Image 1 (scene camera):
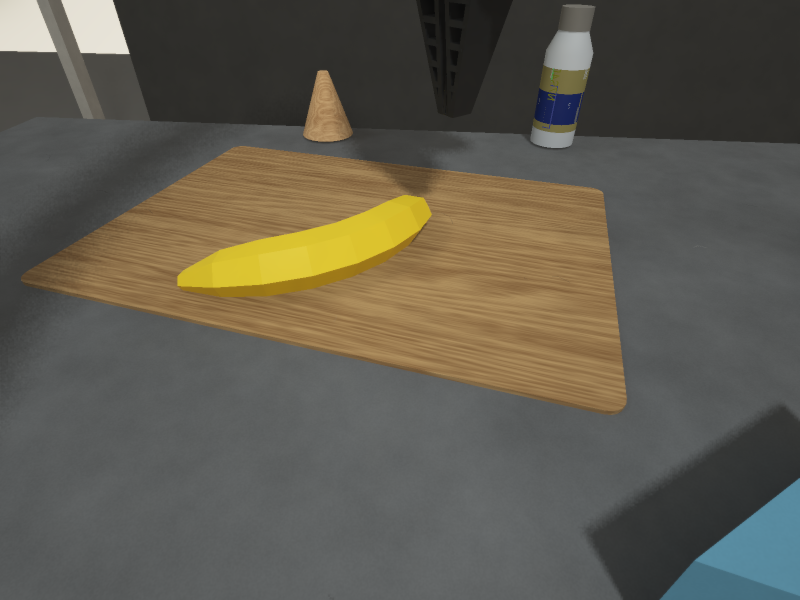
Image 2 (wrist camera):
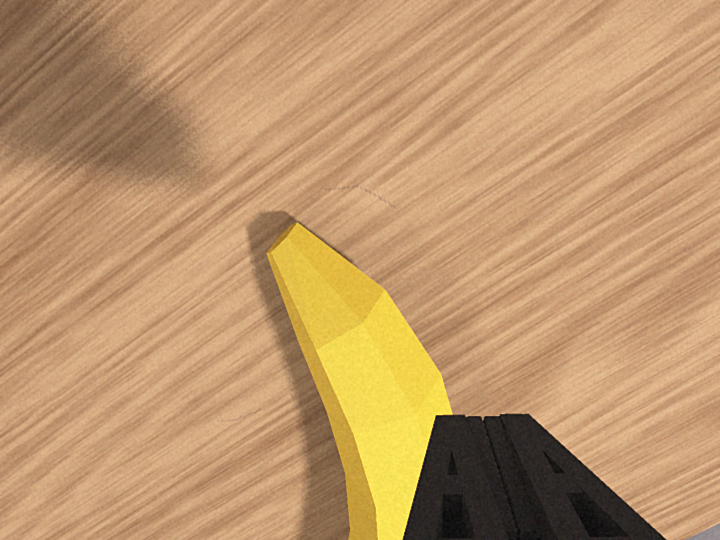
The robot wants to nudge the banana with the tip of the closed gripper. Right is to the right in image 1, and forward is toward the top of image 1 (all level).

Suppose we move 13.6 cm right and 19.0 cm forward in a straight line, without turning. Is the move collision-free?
No
